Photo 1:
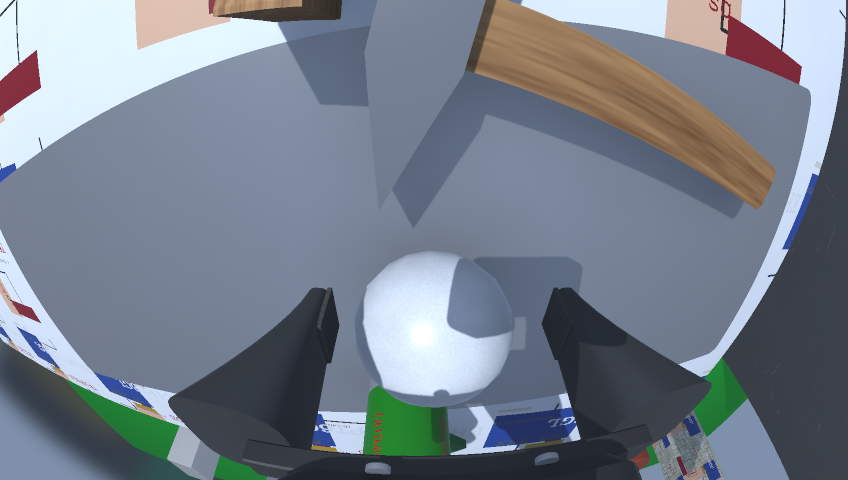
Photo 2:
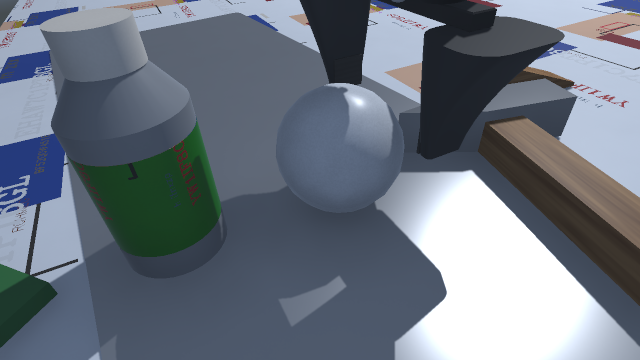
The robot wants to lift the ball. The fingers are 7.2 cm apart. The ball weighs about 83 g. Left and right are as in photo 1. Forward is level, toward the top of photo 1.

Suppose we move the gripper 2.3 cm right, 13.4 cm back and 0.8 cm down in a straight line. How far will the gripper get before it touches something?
About 2.5 cm
